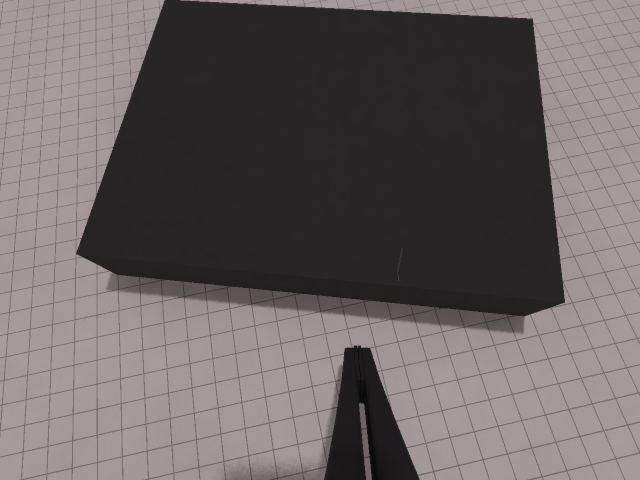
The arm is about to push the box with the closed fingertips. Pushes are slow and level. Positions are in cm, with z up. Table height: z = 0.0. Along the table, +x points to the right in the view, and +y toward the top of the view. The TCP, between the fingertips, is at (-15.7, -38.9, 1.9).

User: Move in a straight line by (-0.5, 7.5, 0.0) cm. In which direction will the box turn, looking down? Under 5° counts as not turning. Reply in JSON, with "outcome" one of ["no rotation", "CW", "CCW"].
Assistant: {"outcome": "no rotation"}

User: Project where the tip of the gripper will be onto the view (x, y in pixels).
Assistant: (340, 190)

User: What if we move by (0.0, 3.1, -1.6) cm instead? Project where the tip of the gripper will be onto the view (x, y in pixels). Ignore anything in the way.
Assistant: (352, 290)
